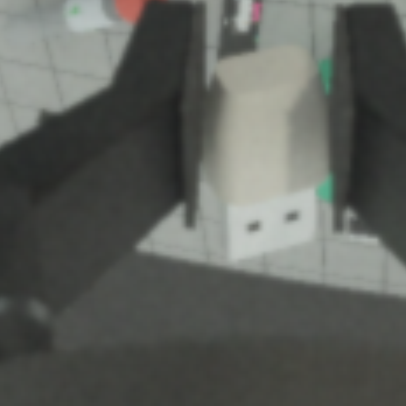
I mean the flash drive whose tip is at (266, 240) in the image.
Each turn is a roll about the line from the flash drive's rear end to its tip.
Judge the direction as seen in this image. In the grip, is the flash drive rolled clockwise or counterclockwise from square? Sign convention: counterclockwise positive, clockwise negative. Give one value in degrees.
22
